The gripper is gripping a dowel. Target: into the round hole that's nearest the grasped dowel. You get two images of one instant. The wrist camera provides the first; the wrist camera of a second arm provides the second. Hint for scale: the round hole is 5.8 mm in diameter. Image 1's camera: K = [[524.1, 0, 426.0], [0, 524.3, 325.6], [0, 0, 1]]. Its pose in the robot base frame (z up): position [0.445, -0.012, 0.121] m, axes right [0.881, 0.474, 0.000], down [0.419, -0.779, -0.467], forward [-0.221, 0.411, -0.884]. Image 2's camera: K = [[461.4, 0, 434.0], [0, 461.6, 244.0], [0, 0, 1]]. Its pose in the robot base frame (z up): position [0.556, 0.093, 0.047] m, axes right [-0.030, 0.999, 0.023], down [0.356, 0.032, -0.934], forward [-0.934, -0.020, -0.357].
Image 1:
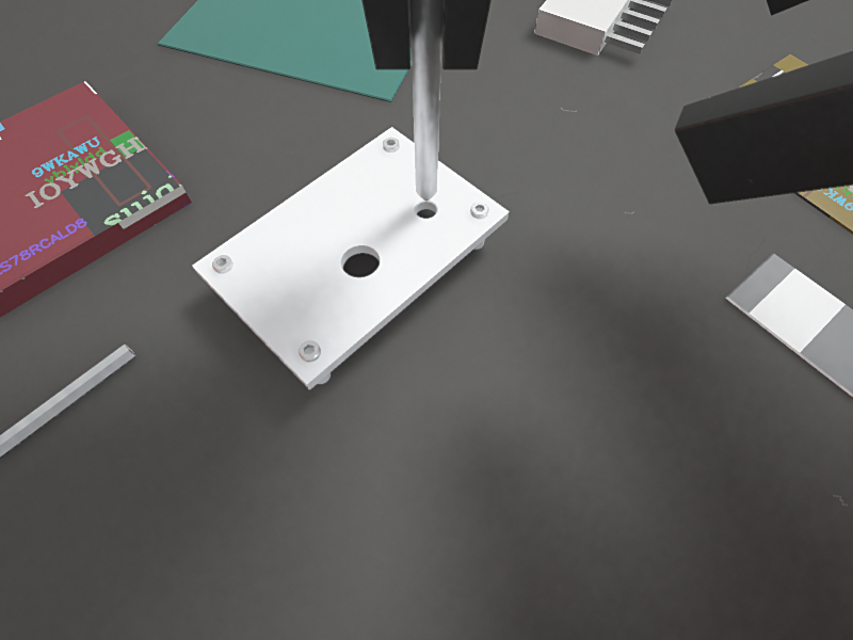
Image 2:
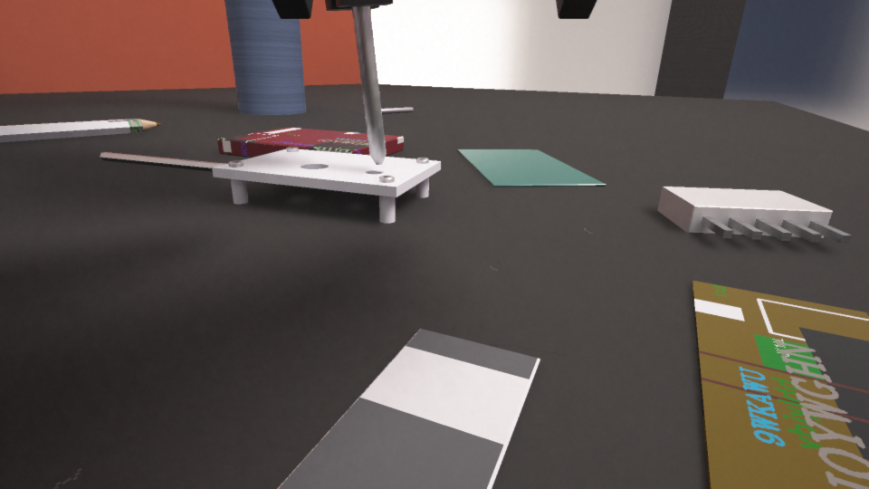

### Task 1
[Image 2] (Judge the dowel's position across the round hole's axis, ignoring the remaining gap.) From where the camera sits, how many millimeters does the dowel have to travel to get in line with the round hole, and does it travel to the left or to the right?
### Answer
1.7 mm, to the left
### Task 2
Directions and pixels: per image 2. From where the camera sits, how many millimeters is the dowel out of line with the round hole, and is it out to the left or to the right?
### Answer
1.7 mm, to the right
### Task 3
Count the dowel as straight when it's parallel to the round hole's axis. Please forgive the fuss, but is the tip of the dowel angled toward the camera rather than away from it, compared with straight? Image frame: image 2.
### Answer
No
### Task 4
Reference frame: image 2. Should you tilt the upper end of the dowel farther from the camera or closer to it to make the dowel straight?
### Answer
farther
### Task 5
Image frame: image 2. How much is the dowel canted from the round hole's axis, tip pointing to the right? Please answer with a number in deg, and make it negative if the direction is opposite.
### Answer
+5
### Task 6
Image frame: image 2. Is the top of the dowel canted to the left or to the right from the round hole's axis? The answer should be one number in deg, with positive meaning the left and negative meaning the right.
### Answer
+5
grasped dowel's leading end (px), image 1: (426,197)
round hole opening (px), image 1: (426,209)
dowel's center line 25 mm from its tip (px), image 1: (426,127)
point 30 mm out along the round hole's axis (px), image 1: (426,115)
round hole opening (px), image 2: (374,172)
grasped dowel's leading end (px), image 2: (379,164)
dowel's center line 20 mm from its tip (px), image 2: (372,103)
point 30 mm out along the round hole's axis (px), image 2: (372,78)
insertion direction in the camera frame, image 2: [-0.02, 0.93, 0.36]
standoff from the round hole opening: 2.6 mm
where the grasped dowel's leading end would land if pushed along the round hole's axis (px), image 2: (379,171)
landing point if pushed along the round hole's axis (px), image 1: (426,204)
